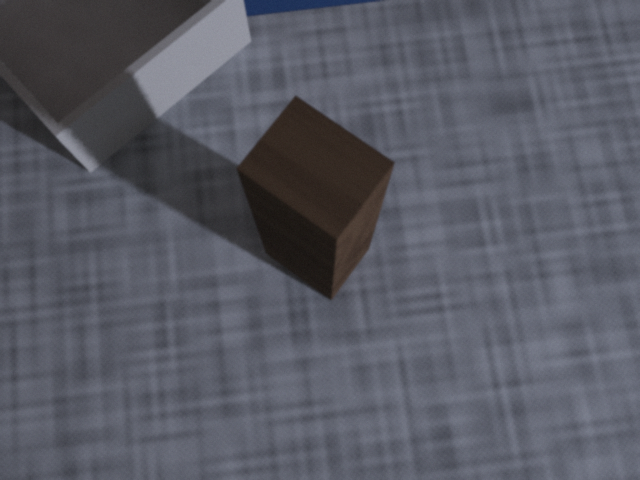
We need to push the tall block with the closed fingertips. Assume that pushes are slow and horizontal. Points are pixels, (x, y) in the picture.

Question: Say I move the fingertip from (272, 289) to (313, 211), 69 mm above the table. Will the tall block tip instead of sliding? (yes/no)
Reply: yes
